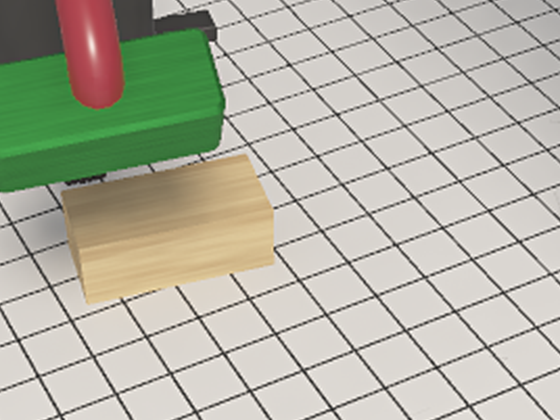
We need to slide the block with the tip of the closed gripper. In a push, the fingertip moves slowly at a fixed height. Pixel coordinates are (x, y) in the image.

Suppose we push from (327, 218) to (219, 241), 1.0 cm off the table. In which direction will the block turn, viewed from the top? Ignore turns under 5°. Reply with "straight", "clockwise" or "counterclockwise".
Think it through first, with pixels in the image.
In the image, it goes mostly left.
The center of mass is at (168, 228). Projected to the push's height, it's at (168, 233).
The push's line passes below the center of mass.
Pushing left, below the center of mass, turns it clockwise.
Answer: clockwise
